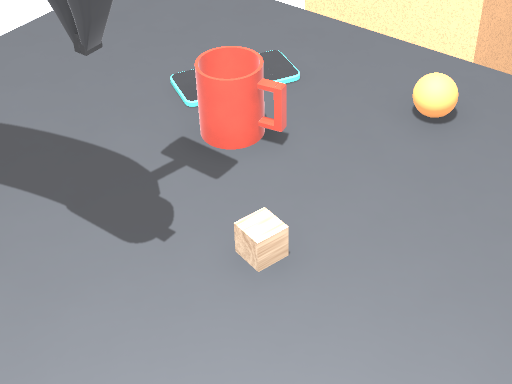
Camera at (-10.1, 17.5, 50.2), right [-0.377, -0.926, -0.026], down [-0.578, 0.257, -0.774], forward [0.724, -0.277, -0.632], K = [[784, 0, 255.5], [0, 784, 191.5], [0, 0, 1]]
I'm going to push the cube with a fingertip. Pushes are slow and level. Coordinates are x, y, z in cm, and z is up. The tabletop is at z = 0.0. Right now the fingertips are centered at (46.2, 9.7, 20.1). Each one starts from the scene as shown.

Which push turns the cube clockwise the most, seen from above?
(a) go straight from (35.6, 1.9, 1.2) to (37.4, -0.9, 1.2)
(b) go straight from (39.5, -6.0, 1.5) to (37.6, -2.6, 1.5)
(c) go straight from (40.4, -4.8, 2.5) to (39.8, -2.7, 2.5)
(b)

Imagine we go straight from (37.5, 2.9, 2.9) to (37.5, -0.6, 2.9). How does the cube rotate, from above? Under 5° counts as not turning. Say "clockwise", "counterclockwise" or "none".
counterclockwise

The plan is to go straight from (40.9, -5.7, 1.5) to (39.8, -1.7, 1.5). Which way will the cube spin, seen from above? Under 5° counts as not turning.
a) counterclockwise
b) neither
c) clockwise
a

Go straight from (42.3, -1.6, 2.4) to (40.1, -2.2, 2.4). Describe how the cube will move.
It slides, and turns clockwise by about 15° (seen from above).

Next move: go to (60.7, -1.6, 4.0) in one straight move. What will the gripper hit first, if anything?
The mug

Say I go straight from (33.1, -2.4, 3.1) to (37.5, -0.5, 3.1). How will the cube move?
It slides, and turns clockwise by about 25° (seen from above).
